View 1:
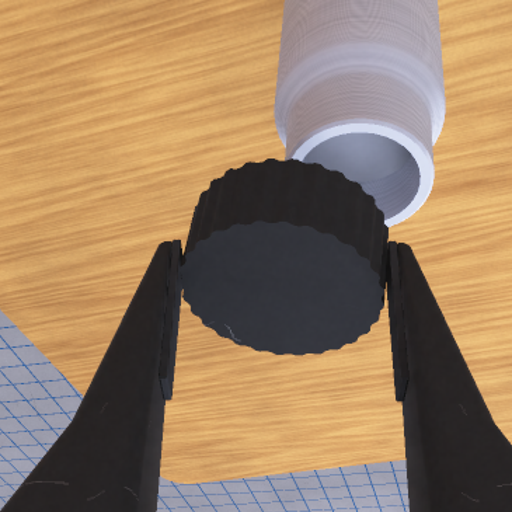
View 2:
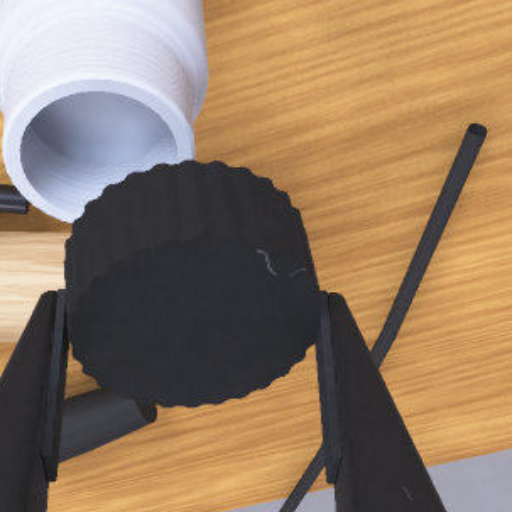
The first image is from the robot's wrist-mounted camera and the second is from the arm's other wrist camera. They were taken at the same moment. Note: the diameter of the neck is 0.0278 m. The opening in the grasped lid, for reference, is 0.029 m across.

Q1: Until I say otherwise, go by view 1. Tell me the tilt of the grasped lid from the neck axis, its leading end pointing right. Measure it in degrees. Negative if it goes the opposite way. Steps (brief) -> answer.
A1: Leading end at x=290, y=234
10 mm back along its center line: x=283, y=278
If it were straight, that would be at x=287, y=278
The difference has a component of 3.7 px left
At about 6.08 px/mm, that's 3.7 / 6.08 = 0.6 mm
Its tail end leans asin(0.6 / 10) = 3° that way, so its leading end points right
Answer: 3
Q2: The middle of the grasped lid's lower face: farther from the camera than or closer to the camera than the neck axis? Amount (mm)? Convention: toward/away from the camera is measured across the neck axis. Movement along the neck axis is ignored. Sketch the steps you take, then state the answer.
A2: View 1: leading end at x=290, y=234, neck at x=358, y=181
View 2: leading end at x=185, y=256, neck at x=99, y=158
Let g be the gap along the axis, d the offset away from view 1's camera, and s the offset to the right in view 1
s ≈ -11.7 mm
In view 1 it looks 8.7 mm out along the axis: 0.68 g + 0.73 d + 0.04 s = 8.7
In view 2 it looks 12.7 mm out along the axis: 0.64 g - 0.77 d + 0.07 s = 12.7
Solving: g = 17.1 mm, d = -3.4 mm
Answer: 3.4 mm closer
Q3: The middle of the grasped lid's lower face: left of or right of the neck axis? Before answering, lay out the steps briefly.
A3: Leading end at x=290, y=234, neck at x=358, y=181
Gap along the axis ≈ 17.1 mm
Pushed straight on, it lands at x=295, y=165
Its miss has a component of 63.6 px left
Scale that way ≈ 5.45 px/mm
Offset = 63.6 / 5.45 = 11.7 mm
Answer: left
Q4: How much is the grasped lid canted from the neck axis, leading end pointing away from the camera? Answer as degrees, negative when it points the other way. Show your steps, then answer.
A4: Leading end at x=290, y=234
10 mm back along its center line: x=283, y=278
If it were straight, that would be at x=287, y=278
The difference has a component of 0.0 px closer to the camera
At about 4.0 px/mm, that's 0.0 / 4.0 = 0.0 mm
Its tail end leans asin(0.0 / 10) = 0° that way
Answer: 0
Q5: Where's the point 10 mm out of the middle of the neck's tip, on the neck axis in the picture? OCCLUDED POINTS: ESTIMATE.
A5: x=357, y=220
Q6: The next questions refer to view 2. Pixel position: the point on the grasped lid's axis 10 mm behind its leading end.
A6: x=193, y=310
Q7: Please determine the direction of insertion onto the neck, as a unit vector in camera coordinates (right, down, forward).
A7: [-0.05, -0.83, 0.56]
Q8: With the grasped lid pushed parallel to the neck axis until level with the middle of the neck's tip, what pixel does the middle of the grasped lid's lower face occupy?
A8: x=180, y=173
